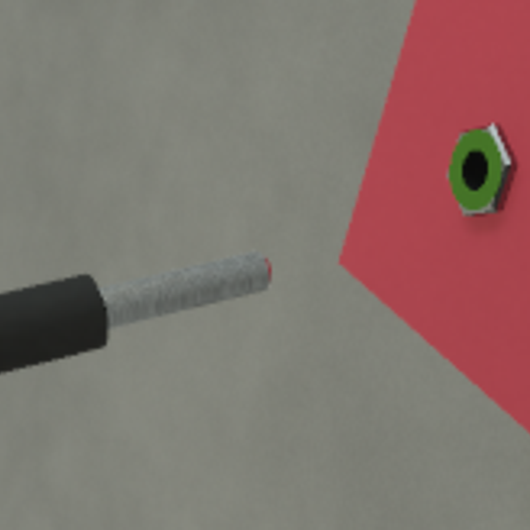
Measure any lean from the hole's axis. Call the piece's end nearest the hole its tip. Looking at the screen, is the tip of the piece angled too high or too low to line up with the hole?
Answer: Too high

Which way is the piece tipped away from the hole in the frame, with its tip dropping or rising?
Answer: rising

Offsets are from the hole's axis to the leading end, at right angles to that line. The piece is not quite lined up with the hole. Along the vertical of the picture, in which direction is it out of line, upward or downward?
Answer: Downward

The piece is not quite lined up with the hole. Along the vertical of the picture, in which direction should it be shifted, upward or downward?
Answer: Upward

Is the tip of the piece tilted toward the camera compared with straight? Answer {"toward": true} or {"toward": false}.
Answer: {"toward": true}
